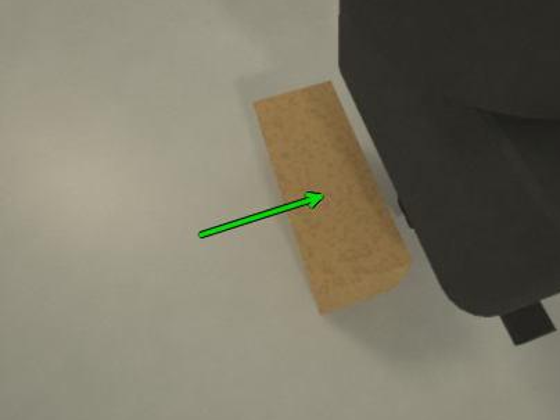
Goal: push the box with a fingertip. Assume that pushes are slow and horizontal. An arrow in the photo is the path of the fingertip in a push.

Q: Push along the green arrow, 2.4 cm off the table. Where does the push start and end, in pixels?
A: From [200, 234] to [319, 196]

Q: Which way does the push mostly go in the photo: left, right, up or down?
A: right

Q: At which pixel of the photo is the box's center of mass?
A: [325, 196]

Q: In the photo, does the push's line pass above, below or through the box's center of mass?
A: Through it

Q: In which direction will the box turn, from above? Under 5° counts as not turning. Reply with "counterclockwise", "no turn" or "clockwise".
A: no turn
